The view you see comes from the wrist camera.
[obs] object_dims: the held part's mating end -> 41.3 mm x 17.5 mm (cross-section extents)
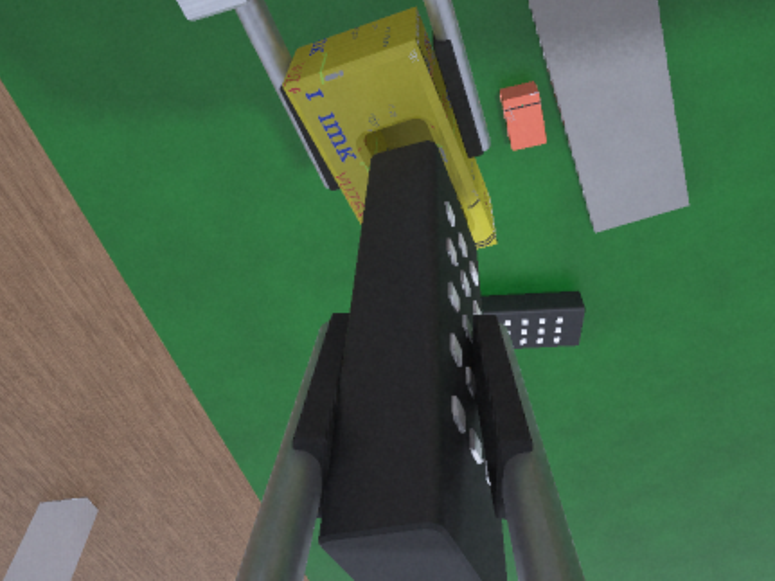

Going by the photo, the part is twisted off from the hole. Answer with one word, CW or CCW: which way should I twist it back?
CCW

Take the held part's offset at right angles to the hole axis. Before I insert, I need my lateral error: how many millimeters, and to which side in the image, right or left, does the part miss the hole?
2.2 mm, right

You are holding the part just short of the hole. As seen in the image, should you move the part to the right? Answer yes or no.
No

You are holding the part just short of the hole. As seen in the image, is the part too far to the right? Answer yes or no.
Yes

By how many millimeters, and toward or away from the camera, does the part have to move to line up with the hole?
3.6 mm away from the camera.

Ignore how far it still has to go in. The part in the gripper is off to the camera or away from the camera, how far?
To the camera, 3.6 mm.

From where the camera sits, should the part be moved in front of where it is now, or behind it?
behind

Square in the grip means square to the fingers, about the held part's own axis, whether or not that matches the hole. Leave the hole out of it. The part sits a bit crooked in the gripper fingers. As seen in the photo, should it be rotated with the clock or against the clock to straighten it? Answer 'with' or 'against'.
with

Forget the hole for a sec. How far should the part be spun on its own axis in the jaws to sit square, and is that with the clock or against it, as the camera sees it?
19 degrees with the clock

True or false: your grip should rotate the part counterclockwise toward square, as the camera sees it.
False
